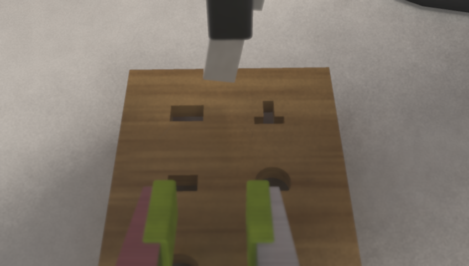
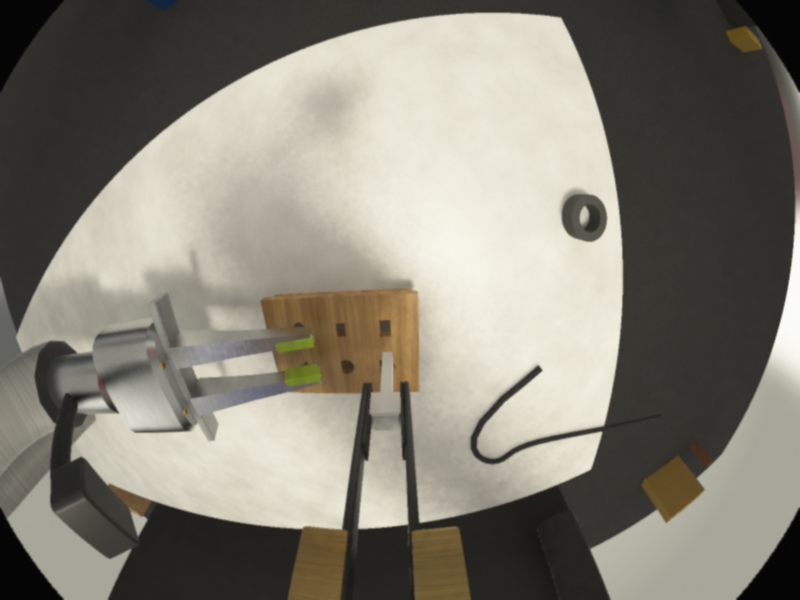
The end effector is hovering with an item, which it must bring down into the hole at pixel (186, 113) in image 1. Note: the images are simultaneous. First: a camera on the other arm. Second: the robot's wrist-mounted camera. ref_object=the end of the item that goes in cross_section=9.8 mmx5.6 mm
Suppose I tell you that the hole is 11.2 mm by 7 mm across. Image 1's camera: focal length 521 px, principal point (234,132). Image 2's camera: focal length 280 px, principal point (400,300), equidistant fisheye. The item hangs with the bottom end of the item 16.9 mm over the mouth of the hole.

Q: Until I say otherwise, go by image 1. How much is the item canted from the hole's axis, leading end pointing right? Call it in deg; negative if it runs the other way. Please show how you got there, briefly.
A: Leading end at (219,74)
10 mm back along its center line: (223,51)
If it were straight, that would be at (217,51)
The difference has a component of 5.5 px right
At about 3.34 px/mm, that's 5.5 / 3.34 = 1.6 mm
Its back end leans asin(1.6 / 10) = 9° that way, so its leading end points left
=> -9

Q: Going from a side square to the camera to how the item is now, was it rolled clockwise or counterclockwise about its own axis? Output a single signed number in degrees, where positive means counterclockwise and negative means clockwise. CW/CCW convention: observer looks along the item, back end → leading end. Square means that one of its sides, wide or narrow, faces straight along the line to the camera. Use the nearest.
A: 7

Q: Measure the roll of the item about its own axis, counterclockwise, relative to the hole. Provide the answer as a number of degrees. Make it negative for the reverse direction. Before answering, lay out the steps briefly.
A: Across its leading end, its midline runs from (203,72) to (234,76)
Matched to the hole, that would run from (203,72) to (234,76)
So it's rolled about 0°
=> 0

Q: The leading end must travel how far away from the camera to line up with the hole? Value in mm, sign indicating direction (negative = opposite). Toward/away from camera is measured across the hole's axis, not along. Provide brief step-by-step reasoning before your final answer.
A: Image 1: leading end at (219,74), hole at (186,113)
Image 2: leading end at (388,358), hole at (385,328)
Let g be the gap along the axis, d the offset away from image 1's camera, and s the offset to the right in image 1
s ≈ 11.5 mm
In image 1 it looks 10.8 mm out along the axis: 0.64 g + 0.77 d - 0.04 s = 10.8
In image 2 it looks 3.1 mm across the axis (right is positive): 0.97 d + 0.23 s = 3.1
Solving: g = 17.0 mm, d = 0.5 mm
=> -0.5
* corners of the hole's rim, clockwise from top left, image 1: (171,105), (203,105), (203,121), (169,121)
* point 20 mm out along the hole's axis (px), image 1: (181,71)
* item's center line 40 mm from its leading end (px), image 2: (386,413)
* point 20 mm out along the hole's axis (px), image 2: (383,344)
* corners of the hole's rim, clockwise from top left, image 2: (378,320), (390,319), (391,336), (379,336)
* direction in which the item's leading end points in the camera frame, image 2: [-0.01, -0.49, 0.87]
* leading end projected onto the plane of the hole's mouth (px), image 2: (388,344)
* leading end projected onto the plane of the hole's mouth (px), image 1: (220,109)
